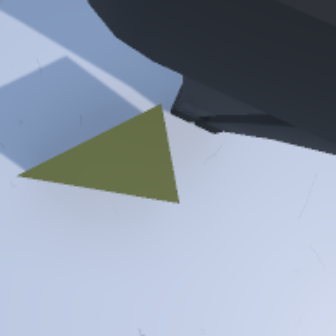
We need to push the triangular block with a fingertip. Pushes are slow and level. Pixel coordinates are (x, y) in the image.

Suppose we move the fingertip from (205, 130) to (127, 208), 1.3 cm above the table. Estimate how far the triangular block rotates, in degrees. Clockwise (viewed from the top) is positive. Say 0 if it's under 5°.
34
